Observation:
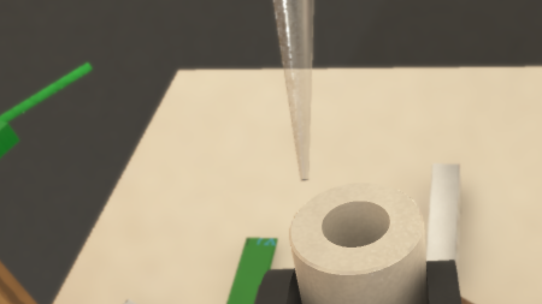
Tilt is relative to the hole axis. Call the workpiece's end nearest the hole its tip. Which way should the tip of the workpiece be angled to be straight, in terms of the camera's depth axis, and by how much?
Away from the camera, 25.4°
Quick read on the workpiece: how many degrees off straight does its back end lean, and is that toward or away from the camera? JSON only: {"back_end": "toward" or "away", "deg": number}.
{"back_end": "away", "deg": 25.4}
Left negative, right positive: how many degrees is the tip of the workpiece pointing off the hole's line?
-5.2°
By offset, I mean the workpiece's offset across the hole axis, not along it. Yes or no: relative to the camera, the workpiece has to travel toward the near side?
No
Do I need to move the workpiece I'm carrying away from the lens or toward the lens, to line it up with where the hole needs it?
I need to move it away from the lens.
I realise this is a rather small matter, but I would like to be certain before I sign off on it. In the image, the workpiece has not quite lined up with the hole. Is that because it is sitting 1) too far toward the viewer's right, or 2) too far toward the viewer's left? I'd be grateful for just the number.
2
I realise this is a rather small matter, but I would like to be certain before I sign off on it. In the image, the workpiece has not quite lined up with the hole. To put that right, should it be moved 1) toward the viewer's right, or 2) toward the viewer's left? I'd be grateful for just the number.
1
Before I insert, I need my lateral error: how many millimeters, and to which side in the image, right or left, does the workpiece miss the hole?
6.5 mm, left
